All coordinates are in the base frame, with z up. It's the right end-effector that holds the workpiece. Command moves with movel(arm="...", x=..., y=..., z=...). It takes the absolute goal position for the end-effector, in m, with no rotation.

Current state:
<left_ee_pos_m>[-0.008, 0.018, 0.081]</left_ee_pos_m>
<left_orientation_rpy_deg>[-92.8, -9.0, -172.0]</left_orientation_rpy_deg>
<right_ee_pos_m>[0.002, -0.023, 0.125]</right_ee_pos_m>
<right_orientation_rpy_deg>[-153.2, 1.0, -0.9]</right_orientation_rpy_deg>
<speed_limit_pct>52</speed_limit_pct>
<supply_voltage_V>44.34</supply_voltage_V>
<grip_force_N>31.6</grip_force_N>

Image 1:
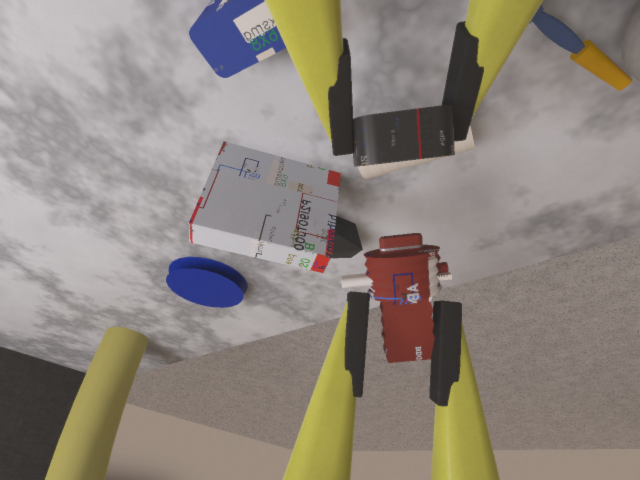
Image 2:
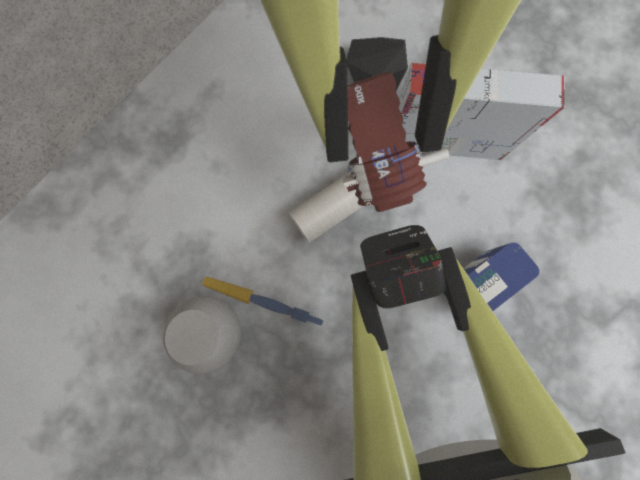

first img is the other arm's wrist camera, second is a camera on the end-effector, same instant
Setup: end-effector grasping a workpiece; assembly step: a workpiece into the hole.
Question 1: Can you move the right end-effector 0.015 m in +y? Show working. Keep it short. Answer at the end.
Now at [0.002, -0.023, 0.125]
Move by [0.000, 0.015, 0.000]
x: 0.002 + 0.000 = 0.002
y: -0.023 + 0.015 = -0.008
z: 0.125 + 0.000 = 0.125
So: movel(arm="right", x=0.002, y=-0.008, z=0.125)
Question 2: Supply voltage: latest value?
44.34 V
